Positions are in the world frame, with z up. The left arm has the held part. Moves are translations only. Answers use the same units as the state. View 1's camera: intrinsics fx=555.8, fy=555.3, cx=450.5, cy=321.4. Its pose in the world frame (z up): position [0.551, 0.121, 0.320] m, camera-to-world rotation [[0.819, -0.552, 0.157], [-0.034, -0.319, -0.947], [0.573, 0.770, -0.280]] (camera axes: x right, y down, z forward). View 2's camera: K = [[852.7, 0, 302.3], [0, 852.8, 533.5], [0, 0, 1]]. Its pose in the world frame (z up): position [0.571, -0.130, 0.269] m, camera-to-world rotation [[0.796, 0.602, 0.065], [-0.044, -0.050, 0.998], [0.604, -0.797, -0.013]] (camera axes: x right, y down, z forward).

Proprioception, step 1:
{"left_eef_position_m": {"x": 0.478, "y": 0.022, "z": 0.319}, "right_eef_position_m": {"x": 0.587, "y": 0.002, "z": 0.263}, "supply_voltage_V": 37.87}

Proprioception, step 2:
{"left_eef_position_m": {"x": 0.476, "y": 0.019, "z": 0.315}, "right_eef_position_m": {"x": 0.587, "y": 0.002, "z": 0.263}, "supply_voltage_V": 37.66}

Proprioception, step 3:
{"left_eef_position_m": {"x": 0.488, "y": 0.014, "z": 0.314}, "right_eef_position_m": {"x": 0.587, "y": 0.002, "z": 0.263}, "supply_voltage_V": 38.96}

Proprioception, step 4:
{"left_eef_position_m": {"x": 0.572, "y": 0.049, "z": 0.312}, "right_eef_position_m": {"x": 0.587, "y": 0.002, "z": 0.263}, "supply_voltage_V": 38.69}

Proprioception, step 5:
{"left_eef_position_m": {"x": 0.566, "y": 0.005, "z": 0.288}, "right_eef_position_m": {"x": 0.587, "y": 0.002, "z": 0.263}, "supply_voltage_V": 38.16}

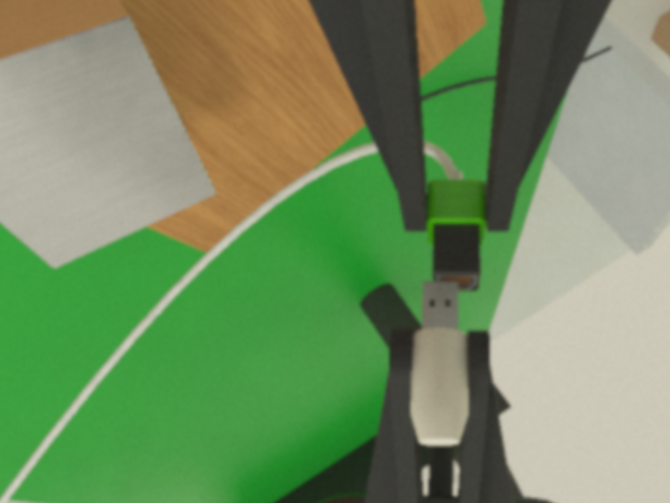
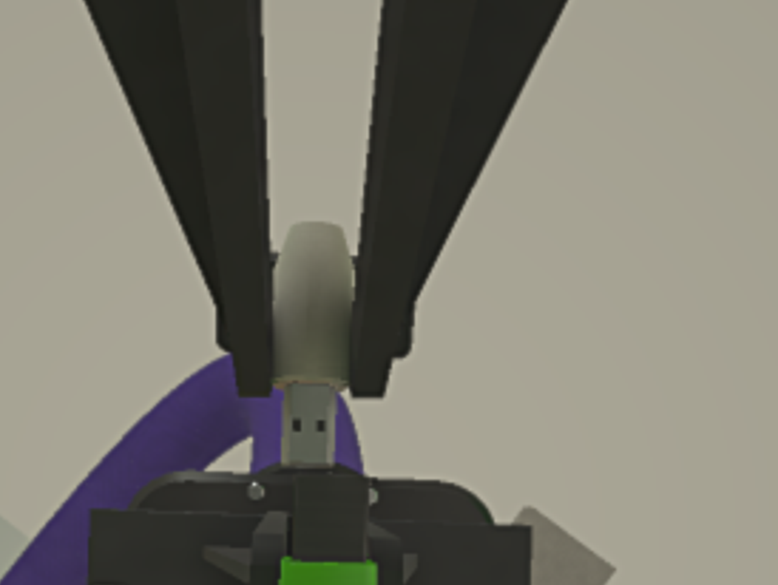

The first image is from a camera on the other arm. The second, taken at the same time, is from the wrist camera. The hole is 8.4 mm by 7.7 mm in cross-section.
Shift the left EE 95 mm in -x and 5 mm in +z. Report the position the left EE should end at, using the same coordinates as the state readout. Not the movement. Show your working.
Now at {"x": 0.566, "y": 0.005, "z": 0.288}
Move by {"x": -0.095, "y": 0.000, "z": 0.005}
x: 0.566 - 0.095 = 0.471
y: 0.005 + 0.000 = 0.005
z: 0.288 + 0.005 = 0.293
=> {"x": 0.471, "y": 0.005, "z": 0.293}
